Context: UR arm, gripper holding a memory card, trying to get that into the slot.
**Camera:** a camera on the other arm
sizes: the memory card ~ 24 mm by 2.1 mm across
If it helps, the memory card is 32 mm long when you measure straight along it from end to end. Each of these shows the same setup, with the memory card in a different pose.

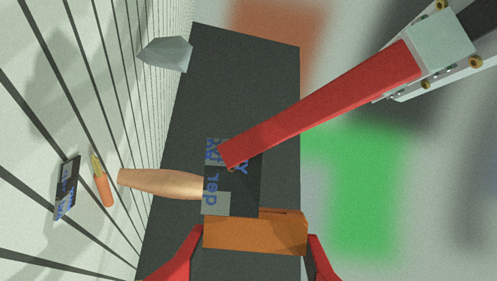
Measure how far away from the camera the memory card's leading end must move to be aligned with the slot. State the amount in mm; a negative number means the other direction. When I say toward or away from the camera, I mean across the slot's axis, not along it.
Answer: 12

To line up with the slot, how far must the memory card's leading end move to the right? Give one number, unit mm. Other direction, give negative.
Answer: 13

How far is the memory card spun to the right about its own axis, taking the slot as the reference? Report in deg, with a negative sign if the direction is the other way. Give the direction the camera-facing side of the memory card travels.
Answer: 0

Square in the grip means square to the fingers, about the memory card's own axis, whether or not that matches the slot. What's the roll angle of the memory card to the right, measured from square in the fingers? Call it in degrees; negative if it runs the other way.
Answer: 0

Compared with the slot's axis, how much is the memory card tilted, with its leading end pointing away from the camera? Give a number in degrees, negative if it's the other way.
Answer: -10

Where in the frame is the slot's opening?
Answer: [259, 210]

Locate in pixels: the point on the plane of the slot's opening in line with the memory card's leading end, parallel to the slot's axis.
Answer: [229, 216]

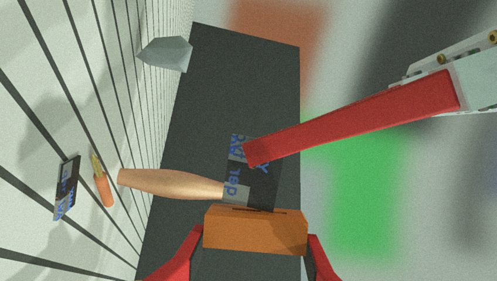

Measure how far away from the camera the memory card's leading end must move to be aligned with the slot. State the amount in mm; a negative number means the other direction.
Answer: 0

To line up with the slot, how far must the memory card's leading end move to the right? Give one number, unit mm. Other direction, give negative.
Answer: 6

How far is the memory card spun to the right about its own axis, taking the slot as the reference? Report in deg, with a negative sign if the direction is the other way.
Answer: -6

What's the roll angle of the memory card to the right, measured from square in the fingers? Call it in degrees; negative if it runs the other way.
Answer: -3

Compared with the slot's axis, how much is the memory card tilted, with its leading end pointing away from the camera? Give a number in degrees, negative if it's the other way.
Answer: 9

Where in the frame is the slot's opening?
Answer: [259, 210]

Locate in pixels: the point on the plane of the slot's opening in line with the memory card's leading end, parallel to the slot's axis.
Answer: [247, 209]

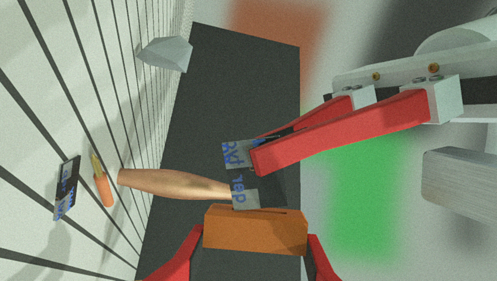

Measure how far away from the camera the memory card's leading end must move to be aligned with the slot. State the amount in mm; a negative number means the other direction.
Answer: 4

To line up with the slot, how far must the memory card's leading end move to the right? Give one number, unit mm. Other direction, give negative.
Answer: -1

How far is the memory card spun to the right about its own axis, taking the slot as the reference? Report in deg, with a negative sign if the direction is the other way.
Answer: -2

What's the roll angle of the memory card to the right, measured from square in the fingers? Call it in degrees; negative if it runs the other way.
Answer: -32

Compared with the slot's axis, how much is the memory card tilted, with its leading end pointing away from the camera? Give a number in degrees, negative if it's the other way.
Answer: 16

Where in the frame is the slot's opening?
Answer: [259, 210]

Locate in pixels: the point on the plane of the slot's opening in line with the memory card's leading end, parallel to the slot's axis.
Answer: [260, 213]

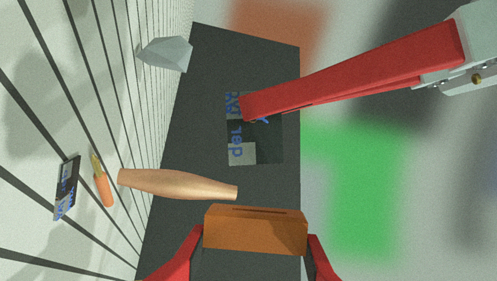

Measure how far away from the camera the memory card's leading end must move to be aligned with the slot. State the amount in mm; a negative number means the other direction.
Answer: 4

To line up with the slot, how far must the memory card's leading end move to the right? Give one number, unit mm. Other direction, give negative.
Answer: 3

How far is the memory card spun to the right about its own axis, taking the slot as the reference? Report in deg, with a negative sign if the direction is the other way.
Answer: 4

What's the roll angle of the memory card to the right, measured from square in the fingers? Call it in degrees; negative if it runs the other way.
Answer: 13

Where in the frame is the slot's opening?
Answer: [259, 210]

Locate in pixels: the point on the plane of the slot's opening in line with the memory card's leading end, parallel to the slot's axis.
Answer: [252, 212]

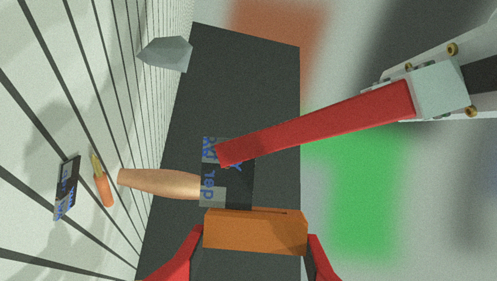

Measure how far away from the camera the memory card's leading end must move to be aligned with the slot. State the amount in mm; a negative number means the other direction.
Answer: 0

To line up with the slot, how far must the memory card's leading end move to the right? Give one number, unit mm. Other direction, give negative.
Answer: 15

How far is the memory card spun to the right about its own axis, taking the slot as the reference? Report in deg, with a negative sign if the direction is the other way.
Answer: 0

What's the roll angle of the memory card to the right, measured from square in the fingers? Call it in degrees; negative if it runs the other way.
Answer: 0

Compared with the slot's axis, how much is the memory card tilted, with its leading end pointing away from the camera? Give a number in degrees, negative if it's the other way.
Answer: 0

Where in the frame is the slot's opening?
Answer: [259, 210]

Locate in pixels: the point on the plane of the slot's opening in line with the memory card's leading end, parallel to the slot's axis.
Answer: [225, 208]

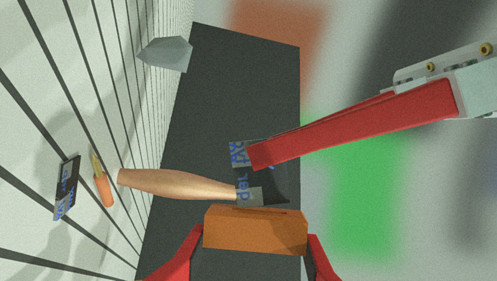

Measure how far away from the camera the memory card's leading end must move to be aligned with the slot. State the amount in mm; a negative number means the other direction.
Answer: -3

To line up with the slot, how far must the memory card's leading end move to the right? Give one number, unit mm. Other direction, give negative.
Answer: -2

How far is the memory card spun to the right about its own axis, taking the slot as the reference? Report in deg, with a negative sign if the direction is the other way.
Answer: 3

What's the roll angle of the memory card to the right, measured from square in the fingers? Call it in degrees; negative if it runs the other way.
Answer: -3

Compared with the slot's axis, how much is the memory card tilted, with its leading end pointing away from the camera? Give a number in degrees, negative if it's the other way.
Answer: 16

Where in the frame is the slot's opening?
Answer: [259, 210]

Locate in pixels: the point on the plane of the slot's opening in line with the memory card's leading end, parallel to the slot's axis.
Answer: [263, 209]

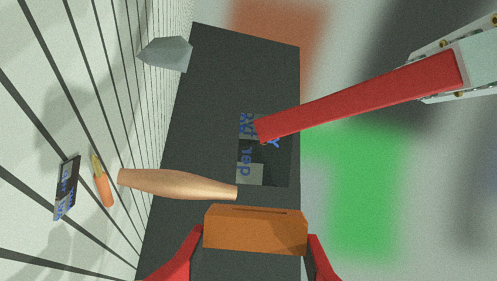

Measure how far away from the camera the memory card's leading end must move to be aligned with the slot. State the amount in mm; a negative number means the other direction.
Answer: 0

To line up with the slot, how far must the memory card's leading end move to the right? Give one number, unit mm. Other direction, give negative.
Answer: 0

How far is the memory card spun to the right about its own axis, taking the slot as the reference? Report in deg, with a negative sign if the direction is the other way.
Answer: 0

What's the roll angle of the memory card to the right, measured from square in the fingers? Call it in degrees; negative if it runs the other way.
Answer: 0

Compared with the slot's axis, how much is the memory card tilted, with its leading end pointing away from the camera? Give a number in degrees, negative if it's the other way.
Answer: 0

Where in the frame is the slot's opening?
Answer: [259, 210]

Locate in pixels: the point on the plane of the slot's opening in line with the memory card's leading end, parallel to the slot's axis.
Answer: [260, 211]
